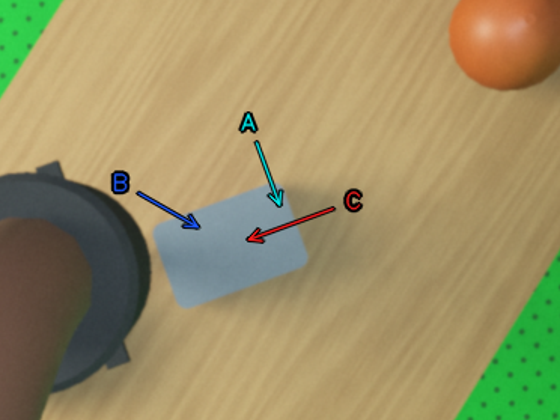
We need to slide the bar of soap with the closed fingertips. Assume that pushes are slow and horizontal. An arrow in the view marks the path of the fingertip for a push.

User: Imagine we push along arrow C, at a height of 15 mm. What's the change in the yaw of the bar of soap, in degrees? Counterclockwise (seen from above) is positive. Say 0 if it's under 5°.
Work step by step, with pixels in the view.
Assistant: The push goes from (333, 208) to (249, 239).
In the view, it goes mostly left.
The center of mass is at (229, 244).
The push's line passes through the center of mass.
Pushing left, through the center of mass, slides it with almost no turn.
Answer: 0
